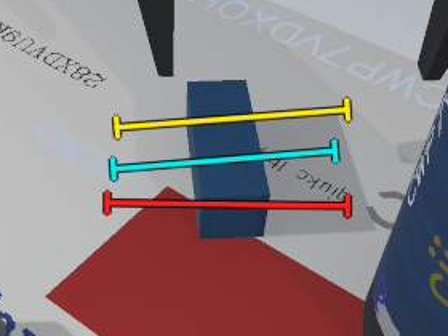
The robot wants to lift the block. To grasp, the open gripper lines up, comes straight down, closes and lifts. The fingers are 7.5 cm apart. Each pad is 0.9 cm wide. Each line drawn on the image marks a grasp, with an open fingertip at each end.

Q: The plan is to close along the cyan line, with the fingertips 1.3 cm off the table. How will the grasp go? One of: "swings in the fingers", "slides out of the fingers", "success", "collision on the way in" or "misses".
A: success
